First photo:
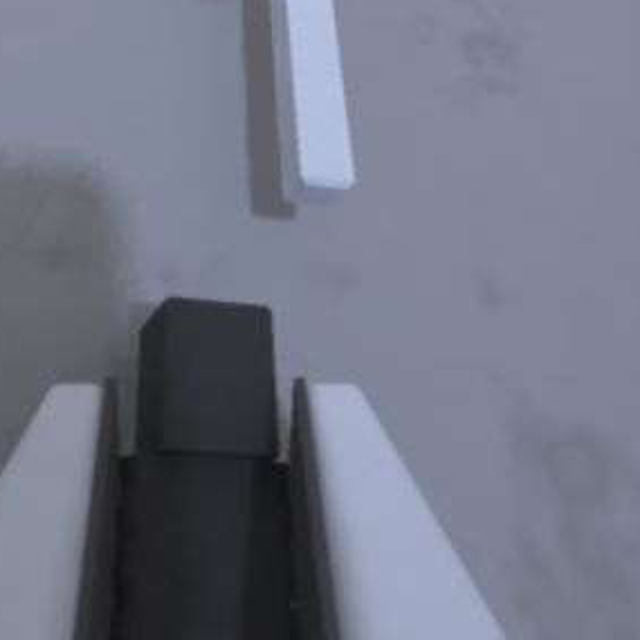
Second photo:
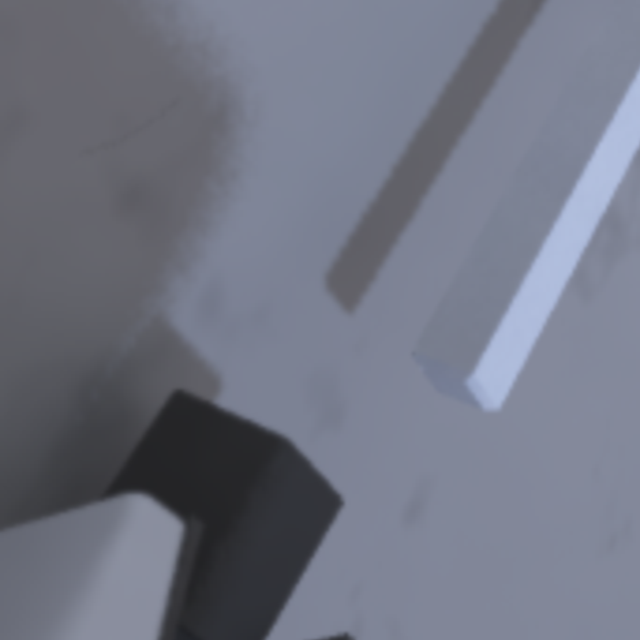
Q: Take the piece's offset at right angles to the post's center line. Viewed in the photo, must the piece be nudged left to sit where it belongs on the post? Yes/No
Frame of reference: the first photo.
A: No
